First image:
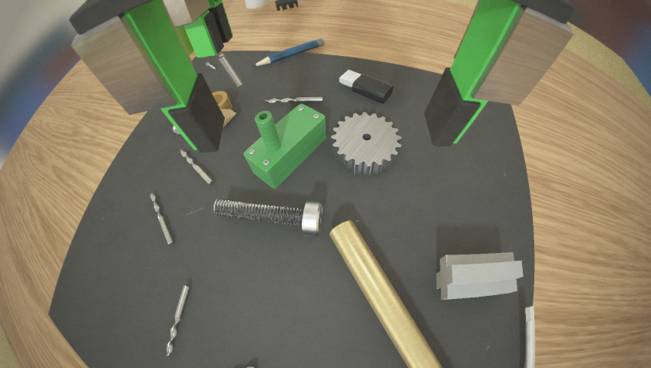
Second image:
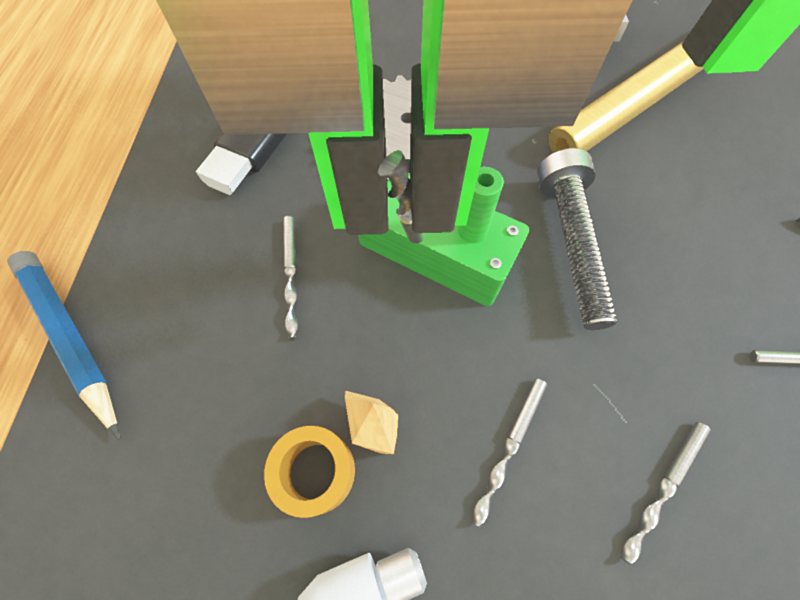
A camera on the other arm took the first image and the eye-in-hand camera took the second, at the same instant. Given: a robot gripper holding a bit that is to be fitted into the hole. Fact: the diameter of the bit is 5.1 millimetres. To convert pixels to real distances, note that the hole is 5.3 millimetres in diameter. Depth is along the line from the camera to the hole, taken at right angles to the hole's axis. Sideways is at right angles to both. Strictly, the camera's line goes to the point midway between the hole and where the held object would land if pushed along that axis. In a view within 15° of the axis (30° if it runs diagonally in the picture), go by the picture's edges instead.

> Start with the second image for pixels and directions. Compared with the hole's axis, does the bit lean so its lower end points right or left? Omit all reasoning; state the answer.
right
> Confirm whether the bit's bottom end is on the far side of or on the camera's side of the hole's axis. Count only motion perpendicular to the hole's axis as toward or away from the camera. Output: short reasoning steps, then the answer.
The second image: lower end at (416, 235), hole at (485, 180)
The first image: lower end at (239, 85), hole at (263, 116)
Let g be the gap along the axis, d the offset away from the second image's camera, and s the offset to the right in the second image
s ≈ -17.5 mm
In the second image it looks -18.5 mm out along the axis: 0.63 g + 0.77 d + 0.07 s = -18.5
In the first image it looks 26.4 mm out along the axis: 0.74 g - 0.46 d - 0.49 s = 26.4
Solving: g = 6.7 mm, d = -27.9 mm
=> camera's side
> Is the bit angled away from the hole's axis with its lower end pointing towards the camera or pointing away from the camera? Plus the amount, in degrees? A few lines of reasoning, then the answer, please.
Lower end at (416, 235)
50 mm back along its center line: (394, 175)
If it were straight, that would be at (423, 87)
The difference has a component of 78.0 px towards the camera
At about 4.51 px/mm, that's 78.0 / 4.51 = 17.3 mm
Its top leans asin(17.3 / 50) = 20° that way, so its lower end points away from the camera
=> away, 20°
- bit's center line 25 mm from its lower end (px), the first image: (220, 56)
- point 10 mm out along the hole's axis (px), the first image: (259, 104)
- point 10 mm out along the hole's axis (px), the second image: (491, 158)
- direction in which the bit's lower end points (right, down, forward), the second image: [0.11, 0.06, 0.99]
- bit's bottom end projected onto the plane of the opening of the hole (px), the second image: (415, 247)
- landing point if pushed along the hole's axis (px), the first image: (242, 92)
